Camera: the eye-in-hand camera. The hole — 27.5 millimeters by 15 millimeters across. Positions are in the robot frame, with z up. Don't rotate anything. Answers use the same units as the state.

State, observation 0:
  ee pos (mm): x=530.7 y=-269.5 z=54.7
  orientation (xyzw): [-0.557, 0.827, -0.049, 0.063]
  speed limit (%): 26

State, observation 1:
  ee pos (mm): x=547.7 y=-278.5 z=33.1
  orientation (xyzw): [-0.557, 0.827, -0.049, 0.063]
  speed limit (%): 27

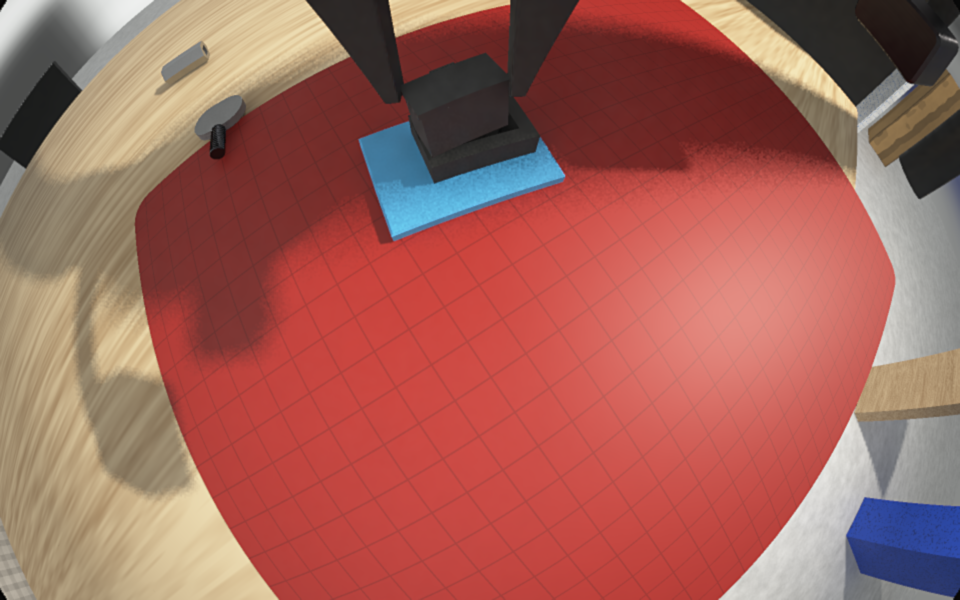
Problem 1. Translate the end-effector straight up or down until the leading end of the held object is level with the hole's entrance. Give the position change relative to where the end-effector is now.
x=0.0 y=0.0 z=-1.5
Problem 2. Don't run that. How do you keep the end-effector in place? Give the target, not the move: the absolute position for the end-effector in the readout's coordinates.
x=547.7 y=-278.5 z=33.1
